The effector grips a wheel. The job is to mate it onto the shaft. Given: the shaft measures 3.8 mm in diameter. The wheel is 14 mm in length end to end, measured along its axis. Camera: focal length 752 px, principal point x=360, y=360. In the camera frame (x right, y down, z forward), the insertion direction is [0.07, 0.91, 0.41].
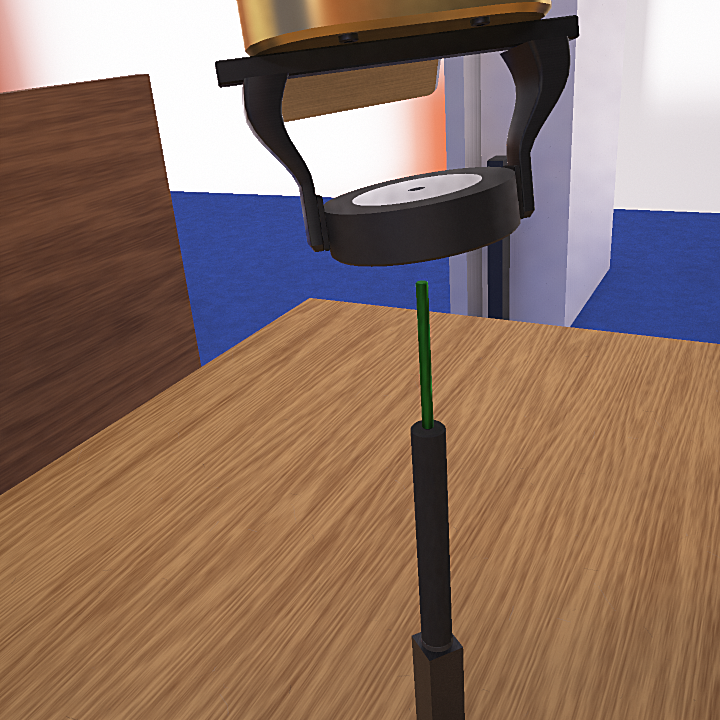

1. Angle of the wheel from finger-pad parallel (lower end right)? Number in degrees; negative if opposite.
3.8

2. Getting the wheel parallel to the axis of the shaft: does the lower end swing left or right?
left

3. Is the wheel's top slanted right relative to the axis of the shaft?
no

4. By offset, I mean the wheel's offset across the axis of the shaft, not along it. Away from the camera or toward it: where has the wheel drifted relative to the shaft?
Toward it

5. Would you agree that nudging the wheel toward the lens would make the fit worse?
Yes

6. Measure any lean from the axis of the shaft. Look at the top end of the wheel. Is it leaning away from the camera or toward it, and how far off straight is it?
Away from the camera, 2.7 degrees

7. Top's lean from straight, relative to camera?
2.7° away from the camera.

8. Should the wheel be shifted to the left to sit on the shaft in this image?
Yes

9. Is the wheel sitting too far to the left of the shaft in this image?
No
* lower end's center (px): x=424, y=238
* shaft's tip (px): x=421, y=282
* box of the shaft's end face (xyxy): [415, 280, 428, 284]
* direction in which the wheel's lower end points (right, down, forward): [0.19, 0.92, 0.36]
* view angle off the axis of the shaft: 71.3°
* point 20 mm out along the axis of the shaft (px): x=419, y=216
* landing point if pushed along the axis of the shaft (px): x=426, y=284
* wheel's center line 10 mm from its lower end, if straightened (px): x=423, y=204
